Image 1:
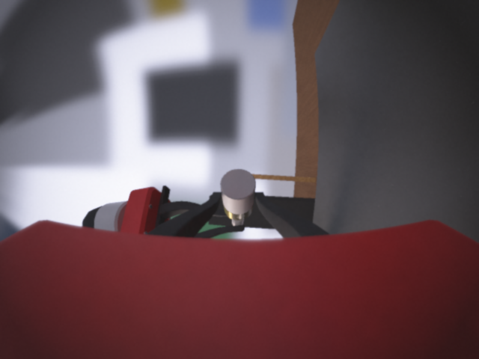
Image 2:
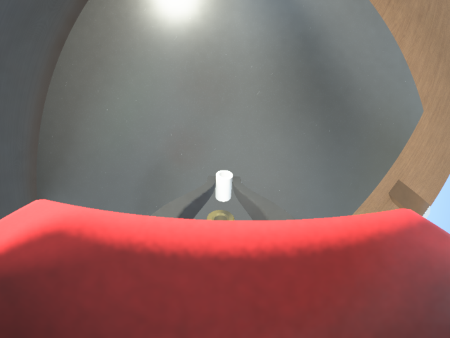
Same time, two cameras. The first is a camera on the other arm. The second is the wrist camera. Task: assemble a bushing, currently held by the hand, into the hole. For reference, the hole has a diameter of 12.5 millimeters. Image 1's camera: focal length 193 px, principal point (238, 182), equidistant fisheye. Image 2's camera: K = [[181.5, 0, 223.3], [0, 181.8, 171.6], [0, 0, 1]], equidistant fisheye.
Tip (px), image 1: (238, 215)
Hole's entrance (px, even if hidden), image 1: (238, 207)
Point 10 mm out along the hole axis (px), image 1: (238, 211)
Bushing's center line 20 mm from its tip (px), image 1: (237, 221)
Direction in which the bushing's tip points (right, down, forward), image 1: [0.02, -0.48, -0.88]
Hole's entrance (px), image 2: (220, 218)
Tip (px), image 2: (223, 196)
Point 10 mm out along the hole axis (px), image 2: (220, 210)
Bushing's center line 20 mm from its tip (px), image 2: (224, 175)
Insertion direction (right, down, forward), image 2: [-0.02, 0.87, 0.50]
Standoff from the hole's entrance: 25.6 mm
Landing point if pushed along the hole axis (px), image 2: (222, 219)
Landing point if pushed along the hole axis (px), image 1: (237, 205)
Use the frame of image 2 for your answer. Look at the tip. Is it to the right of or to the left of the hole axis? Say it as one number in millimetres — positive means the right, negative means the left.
+1.8
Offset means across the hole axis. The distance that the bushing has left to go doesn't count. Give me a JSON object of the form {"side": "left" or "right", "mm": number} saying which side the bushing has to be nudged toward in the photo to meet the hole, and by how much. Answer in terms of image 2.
{"side": "left", "mm": 1.8}
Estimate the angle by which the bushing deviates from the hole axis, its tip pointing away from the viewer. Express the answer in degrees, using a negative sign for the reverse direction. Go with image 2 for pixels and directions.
+2
